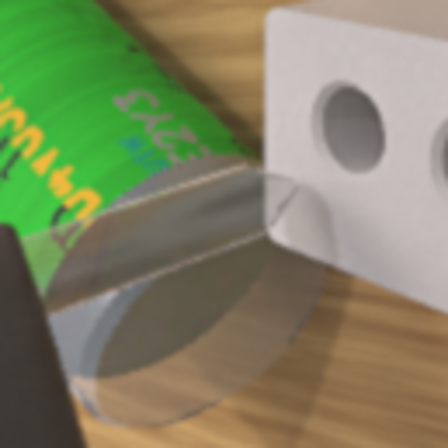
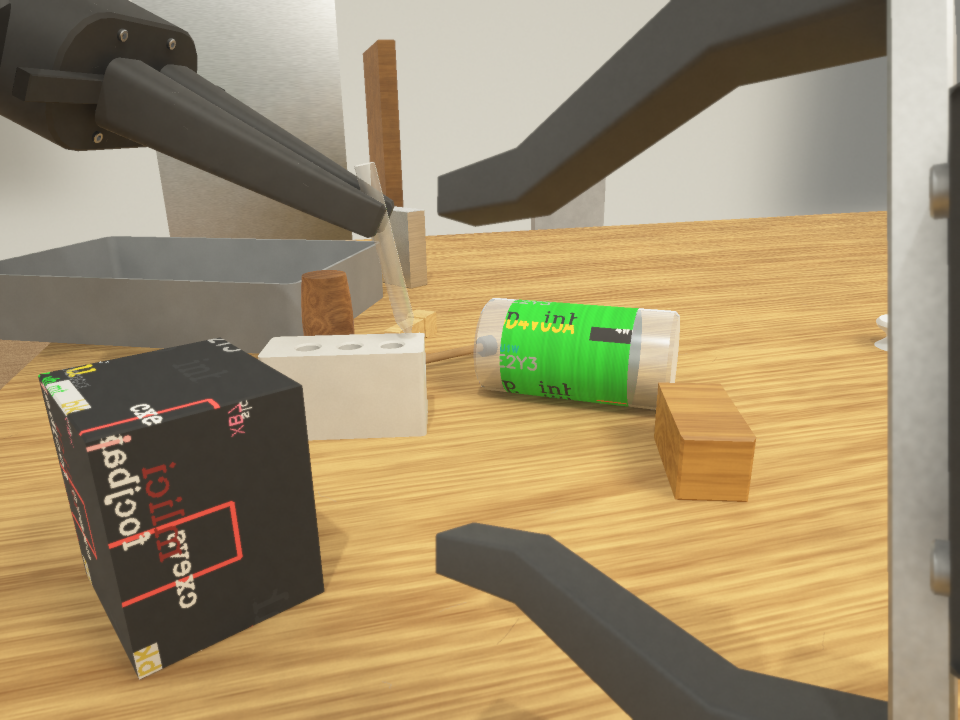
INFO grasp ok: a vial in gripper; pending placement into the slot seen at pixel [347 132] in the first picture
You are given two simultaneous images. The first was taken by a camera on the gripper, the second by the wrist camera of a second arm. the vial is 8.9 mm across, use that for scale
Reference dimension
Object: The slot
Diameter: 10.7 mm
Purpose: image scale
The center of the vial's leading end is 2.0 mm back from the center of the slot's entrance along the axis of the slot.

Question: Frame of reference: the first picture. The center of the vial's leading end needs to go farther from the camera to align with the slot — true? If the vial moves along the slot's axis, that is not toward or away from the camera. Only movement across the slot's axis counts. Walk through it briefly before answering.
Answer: The first picture: tip at (290, 186), slot at (347, 132)
The second picture: tip at (408, 334), slot at (391, 344)
Let g be the gap along the axis, d the offset away from the first picture's camera, and s the offset downward in the first picture
s ≈ 4.5 mm
In the first picture it looks 8.1 mm out along the axis: 0.76 g + 0.65 d - 0.01 s = 8.1
In the second picture it looks 8.2 mm across the axis (right is positive): 0.95 d - 0.32 s = 8.2
Solving: g = 2.0 mm, d = 10.1 mm
Final answer: No

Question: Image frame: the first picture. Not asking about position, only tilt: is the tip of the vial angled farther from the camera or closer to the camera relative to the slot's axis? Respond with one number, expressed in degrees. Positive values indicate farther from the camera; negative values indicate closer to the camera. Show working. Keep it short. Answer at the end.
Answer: If it were straight, the vial would be seen about 52° from end-on
It's seen about 41° from end-on
Its rear end leans 52 - 41 = 11° closer to the camera, so its tip points farther from the camera
Final answer: 11

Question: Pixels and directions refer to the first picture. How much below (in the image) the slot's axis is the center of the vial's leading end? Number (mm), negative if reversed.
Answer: 4.5

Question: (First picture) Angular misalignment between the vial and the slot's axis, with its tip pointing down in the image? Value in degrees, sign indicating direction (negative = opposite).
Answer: -2
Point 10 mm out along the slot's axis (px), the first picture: (280, 150)
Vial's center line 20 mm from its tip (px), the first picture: (180, 225)
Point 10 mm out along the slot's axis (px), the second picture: (390, 323)
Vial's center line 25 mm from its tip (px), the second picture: (395, 284)
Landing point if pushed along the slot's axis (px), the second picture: (408, 338)
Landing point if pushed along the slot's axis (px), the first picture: (303, 182)

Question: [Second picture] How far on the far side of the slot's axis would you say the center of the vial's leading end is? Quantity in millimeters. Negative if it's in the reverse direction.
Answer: 7.7

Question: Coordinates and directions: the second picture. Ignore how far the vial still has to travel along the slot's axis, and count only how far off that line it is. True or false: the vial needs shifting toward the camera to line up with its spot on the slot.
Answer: True
